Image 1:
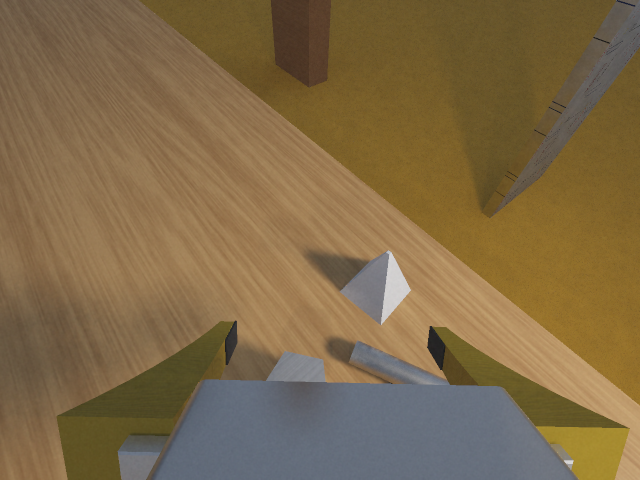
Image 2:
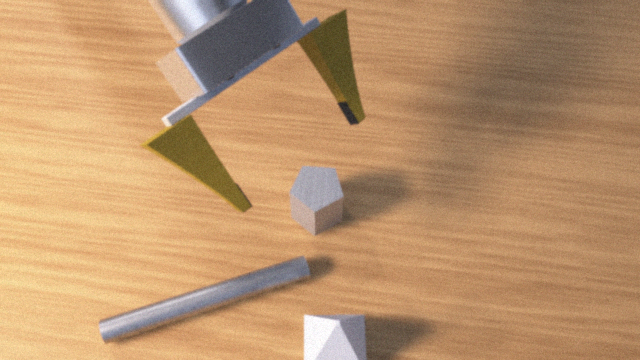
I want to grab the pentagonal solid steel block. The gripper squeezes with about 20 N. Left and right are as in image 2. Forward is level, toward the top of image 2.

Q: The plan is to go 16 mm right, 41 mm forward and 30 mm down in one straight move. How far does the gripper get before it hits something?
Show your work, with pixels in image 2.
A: Path of the gripper's tip: (304, 163) to (328, 135)
Height above the table: 107 mm to 77 mm
Nothing is in the way.
Answer: All the way
